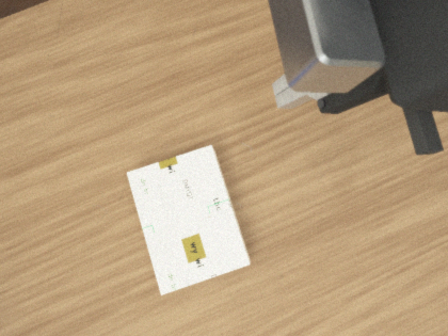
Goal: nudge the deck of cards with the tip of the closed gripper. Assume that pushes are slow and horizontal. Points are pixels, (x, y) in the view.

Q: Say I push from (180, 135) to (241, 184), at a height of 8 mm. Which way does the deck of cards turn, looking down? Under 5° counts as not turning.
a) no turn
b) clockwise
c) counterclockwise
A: b
